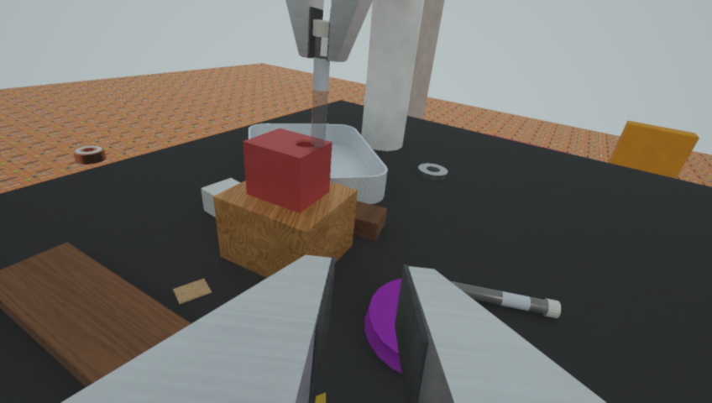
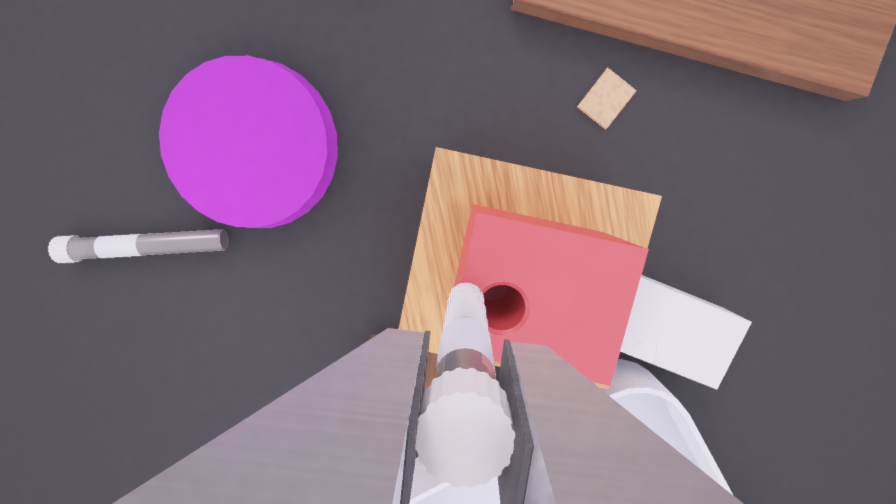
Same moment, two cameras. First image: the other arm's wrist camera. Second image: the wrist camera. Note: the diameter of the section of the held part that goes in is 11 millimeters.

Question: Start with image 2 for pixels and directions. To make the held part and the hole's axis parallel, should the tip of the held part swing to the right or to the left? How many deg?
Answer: 1 degree left
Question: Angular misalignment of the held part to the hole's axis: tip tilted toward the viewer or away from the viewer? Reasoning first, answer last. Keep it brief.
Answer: If it were straight, the held part would be seen about 14° from end-on
It's seen about 13° from end-on
Its rear end leans 14 - 13 = 1° toward the viewer, so its tip points away from the viewer
Answer: away
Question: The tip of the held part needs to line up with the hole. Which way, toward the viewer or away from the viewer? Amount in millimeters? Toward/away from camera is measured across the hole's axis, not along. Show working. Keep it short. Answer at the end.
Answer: Image 2: tip at [466, 299], hole at [502, 308]
Image 1: tip at [317, 145], hole at [305, 143]
Let g be the gap along the axis, d the offset away from image 2's camera, and s the offset to the right in image 2
s ≈ -10.3 mm
In image 2 it looks -6.1 mm out along the axis: 0.28 g + 0.95 d + 0.11 s = -6.1
In image 1 it looks -0.8 mm out along the axis: 0.94 g + 0.34 d + 0.05 s = -0.8
Solving: g = 1.8 mm, d = -5.8 mm
Answer: 5.8 mm away
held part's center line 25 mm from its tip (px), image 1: [319, 113]
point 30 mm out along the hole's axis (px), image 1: [306, 105]
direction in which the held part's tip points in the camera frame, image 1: [-0.10, 0.86, 0.51]
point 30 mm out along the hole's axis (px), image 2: [513, 340]
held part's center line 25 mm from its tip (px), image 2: [465, 321]
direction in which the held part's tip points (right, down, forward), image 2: [0.04, -0.12, 0.99]
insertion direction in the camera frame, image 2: [0.02, -0.15, 0.99]
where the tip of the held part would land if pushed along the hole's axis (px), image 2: [465, 298]
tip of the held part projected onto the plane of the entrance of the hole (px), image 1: [317, 147]
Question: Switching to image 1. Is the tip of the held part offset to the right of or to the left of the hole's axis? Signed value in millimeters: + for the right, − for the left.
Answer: 9.3
